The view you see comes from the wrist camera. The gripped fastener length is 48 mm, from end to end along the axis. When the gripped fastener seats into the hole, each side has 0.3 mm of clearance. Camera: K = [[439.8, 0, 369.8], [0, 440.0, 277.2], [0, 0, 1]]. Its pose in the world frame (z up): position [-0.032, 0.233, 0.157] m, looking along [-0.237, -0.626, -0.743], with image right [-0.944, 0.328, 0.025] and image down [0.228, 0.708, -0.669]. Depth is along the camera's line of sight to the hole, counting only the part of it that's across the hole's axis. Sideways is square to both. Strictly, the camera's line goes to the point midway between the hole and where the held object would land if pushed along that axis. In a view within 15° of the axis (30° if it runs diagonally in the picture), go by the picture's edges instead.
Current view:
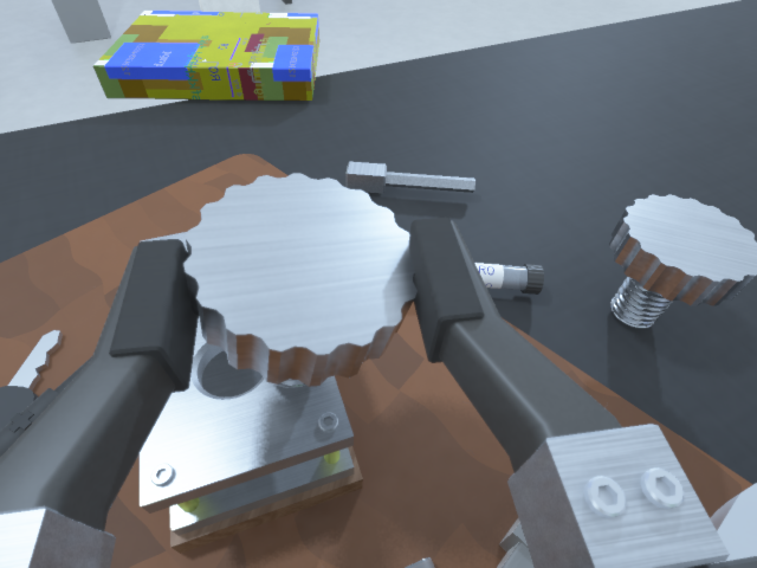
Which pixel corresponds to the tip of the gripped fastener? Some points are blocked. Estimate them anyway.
[290, 357]
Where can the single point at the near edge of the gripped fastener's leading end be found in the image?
[299, 385]
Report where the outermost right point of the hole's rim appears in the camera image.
[265, 352]
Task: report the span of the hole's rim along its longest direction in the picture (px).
73
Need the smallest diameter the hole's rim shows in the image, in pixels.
57
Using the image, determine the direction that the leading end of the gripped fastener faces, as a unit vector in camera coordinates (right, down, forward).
[-0.21, 0.60, 0.77]
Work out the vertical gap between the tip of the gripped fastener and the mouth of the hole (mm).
6
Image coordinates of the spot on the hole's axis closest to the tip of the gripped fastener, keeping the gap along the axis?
[227, 353]
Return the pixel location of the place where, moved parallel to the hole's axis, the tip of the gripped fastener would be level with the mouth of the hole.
[292, 367]
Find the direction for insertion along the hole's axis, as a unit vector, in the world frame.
[0.00, 0.00, -1.00]
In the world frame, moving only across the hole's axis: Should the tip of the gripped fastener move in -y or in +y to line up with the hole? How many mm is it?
7 mm -y
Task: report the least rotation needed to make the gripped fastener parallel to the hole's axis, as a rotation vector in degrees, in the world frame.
[7, 9, 0]
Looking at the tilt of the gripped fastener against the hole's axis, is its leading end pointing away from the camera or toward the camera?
away
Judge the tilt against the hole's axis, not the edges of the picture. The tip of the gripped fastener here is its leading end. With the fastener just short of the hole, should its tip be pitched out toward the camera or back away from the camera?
Out toward the camera
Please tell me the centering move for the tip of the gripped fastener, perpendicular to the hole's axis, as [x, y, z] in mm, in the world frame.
[17.2, -7.2, 0.0]
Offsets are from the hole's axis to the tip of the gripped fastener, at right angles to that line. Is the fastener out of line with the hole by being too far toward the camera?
Yes
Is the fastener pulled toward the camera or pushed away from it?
pulled
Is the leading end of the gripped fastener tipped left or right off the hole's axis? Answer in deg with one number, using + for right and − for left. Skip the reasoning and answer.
-9
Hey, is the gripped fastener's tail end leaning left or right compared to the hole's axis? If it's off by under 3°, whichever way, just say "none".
right
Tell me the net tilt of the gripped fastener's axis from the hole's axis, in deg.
12
